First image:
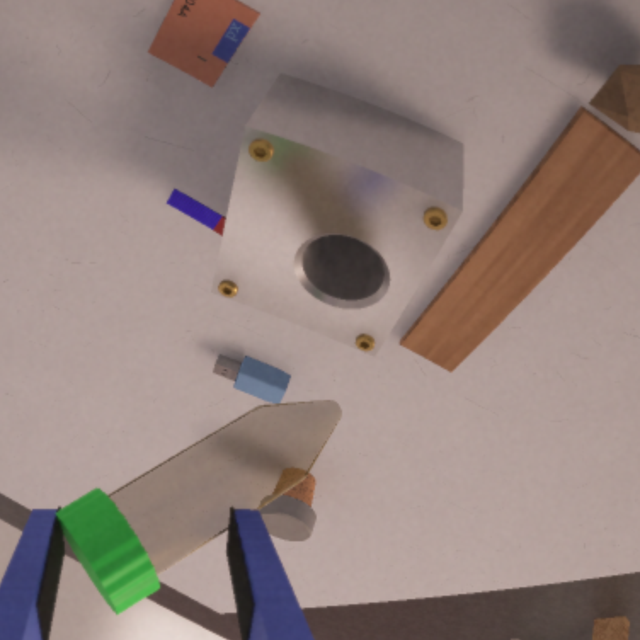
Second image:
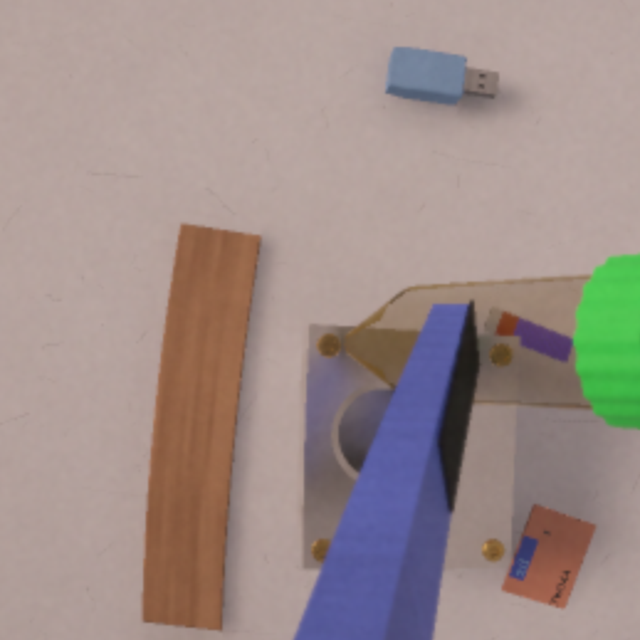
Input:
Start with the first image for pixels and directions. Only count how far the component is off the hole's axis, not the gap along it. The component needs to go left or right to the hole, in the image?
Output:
Left
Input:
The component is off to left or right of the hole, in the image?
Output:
Right
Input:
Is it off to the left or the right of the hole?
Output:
right
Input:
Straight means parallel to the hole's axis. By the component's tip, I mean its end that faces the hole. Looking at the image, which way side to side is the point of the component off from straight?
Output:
Right
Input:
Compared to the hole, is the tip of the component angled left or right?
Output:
Right.
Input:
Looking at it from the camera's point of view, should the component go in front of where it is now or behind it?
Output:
front
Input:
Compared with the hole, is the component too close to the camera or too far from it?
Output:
Too far
